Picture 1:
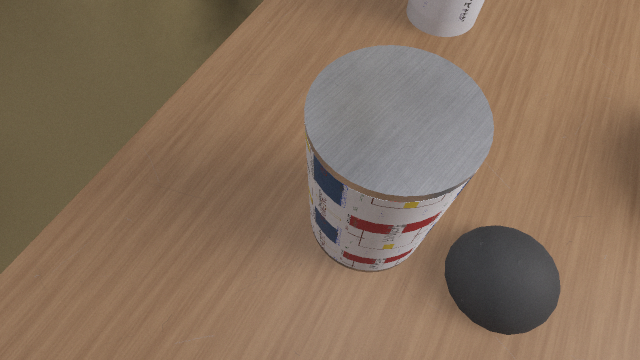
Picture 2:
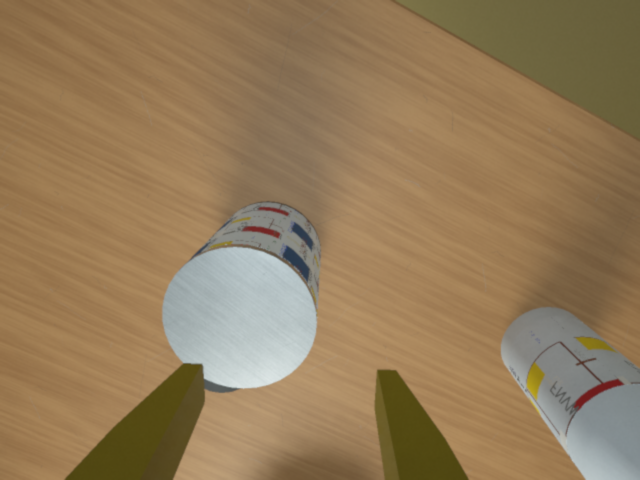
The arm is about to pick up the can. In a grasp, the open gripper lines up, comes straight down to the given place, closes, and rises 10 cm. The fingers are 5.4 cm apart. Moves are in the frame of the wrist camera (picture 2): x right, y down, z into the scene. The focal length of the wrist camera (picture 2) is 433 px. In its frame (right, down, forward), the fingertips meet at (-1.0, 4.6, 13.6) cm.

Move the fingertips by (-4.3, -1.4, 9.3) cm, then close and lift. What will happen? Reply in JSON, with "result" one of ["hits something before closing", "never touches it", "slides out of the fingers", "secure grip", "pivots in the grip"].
{"result": "hits something before closing"}

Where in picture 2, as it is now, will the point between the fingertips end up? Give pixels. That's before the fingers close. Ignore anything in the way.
(221, 300)

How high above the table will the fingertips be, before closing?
8.7 cm

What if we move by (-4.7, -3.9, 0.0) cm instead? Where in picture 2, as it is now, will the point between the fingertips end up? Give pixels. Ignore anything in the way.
(139, 261)

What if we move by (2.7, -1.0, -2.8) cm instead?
(389, 382)
